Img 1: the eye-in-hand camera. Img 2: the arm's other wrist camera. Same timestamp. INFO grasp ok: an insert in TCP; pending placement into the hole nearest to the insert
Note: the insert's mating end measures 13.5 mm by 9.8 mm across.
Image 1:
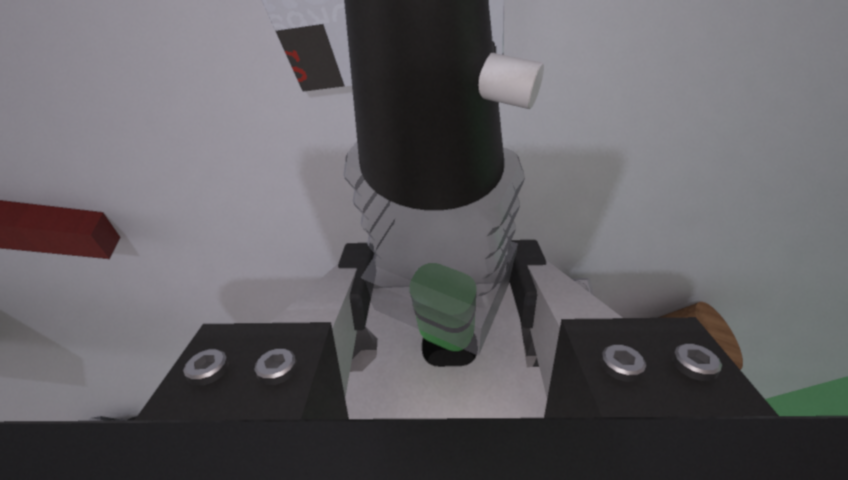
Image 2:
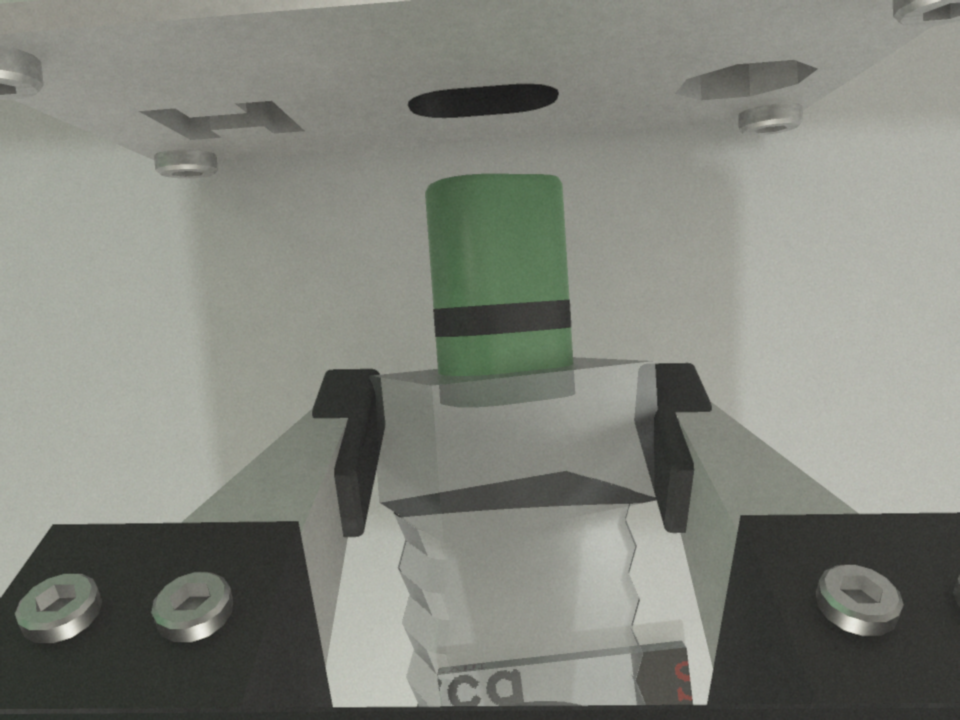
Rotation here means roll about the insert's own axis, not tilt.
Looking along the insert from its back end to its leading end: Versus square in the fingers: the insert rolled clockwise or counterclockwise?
clockwise
